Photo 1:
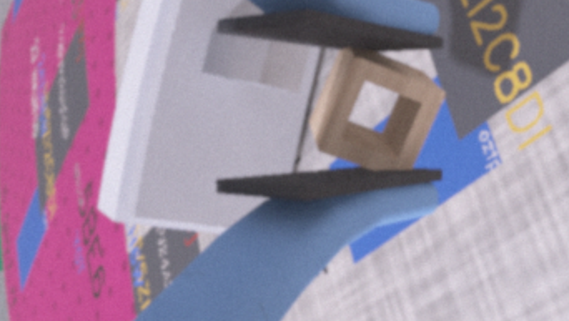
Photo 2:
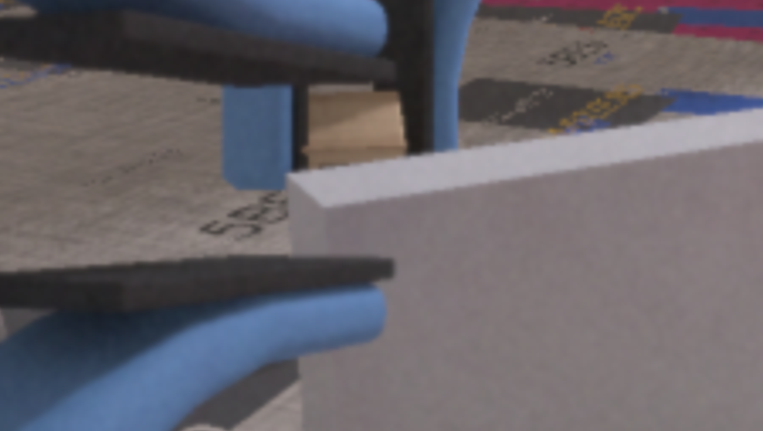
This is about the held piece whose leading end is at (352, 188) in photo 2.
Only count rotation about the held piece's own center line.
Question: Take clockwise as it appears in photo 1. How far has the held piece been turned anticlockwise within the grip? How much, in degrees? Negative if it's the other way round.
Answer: -20

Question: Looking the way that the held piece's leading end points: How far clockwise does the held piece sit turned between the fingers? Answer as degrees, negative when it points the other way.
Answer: 20

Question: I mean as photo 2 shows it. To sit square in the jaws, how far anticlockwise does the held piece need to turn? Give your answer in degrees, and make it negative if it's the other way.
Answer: -20

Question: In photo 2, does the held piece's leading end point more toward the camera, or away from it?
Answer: Toward
